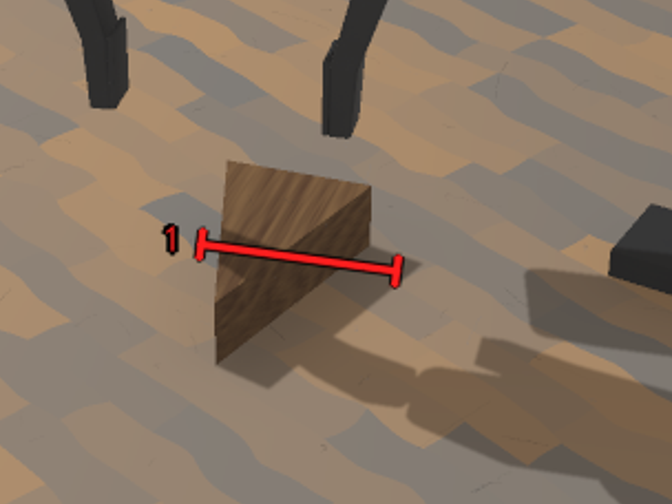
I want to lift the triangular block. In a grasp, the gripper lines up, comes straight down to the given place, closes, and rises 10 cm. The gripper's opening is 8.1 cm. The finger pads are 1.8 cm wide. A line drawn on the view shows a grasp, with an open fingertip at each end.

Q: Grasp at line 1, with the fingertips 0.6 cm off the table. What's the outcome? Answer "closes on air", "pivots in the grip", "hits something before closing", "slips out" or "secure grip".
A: secure grip
